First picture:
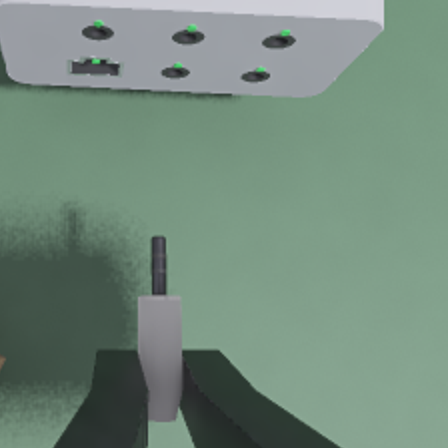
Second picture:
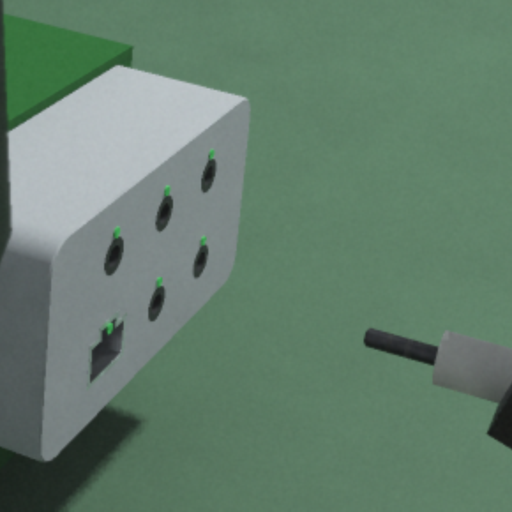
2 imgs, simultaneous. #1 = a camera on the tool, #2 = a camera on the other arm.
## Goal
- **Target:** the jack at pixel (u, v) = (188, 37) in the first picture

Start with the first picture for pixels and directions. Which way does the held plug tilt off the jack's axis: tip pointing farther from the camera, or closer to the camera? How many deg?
1 degree closer

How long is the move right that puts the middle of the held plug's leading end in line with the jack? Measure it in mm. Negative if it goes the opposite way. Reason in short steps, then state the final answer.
Tip at (158, 236), jack at (188, 37)
Gap along the axis ≈ 44.1 mm
Pushed straight in, it lands at (164, 56)
Its miss has a component of 22.7 px left
Scale that way ≈ 4.35 px/mm
Offset = 22.7 / 4.35 = 5.2 mm
Final answer: 5.2

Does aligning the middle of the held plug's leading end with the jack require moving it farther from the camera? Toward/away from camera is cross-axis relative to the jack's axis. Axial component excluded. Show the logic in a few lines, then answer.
The first picture: tip at (158, 236), jack at (188, 37)
The second picture: tip at (365, 336), jack at (164, 213)
Let g be the gap along the axis, d the offset away from the first picture's camera, and s the offset to the right in the first picture
s ≈ -5.2 mm
In the first picture it looks 44.0 mm out along the axis: 0.9 g + 0.44 d + 0.01 s = 44.0
In the second picture it looks 11.2 mm across the axis (down is positive): 0.8 d - 0.6 s = 11.2
Solving: g = 44.0 mm, d = 10.1 mm
Final answer: no

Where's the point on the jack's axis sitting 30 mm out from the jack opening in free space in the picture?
(184, 166)

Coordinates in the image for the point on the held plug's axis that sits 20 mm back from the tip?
(159, 323)

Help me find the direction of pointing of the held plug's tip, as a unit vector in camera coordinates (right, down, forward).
[0.00, -0.99, 0.14]

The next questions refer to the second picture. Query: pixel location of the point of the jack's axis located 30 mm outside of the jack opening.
(308, 255)

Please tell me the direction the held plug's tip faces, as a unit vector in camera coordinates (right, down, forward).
[-0.93, -0.20, 0.31]

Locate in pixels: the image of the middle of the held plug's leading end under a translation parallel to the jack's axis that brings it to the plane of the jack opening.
(151, 270)

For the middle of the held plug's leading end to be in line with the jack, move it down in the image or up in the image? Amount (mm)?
11.1 mm up

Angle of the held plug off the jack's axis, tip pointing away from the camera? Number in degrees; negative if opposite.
-3

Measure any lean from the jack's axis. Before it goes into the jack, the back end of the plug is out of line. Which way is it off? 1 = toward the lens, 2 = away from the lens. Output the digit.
2
